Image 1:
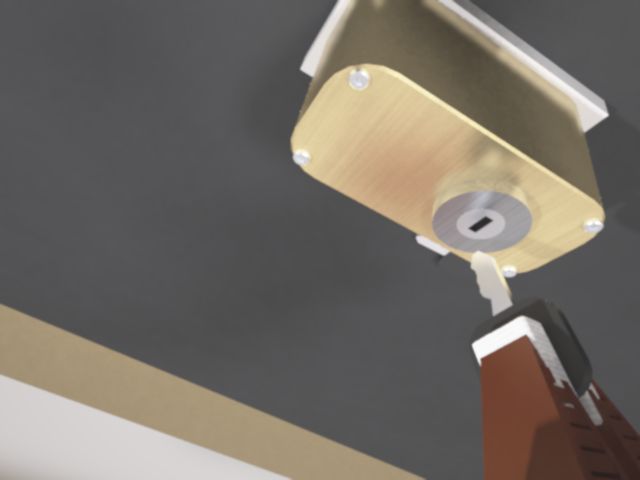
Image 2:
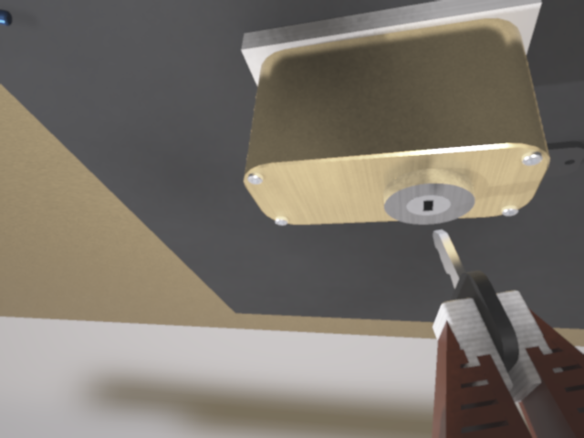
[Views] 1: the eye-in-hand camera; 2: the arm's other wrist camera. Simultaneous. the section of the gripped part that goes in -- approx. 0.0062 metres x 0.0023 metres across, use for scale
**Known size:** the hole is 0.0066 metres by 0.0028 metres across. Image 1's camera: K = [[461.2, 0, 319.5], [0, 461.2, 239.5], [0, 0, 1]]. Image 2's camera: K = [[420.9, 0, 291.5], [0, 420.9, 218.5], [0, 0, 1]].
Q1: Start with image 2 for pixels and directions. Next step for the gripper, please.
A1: Swing the gripped part's rear end 16 deg left and 10 deg away from the camera, pivoting on its leading end. Twist it 10 deg counterclockwise, as seen from its rear end. Move the gripped part 2 mm left and 4 mm toward the camera. Then push it straight in.
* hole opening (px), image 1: x=480, y=224
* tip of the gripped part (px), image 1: x=477, y=254
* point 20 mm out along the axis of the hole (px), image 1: x=482, y=287
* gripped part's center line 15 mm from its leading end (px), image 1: x=499, y=302
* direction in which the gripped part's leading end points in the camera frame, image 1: [-0.13, -0.75, 0.64]
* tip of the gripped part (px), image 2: x=437, y=232
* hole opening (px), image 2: x=428, y=205
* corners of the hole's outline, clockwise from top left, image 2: x=423, y=200, x=433, y=199, x=432, y=210, x=423, y=211
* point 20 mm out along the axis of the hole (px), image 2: x=433, y=271
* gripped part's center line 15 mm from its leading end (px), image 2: x=457, y=276
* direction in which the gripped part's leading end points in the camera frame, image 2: [-0.13, -0.75, 0.64]
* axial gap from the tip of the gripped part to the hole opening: 7 mm
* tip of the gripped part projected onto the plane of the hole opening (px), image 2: x=435, y=210
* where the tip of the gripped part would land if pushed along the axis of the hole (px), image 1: x=477, y=234
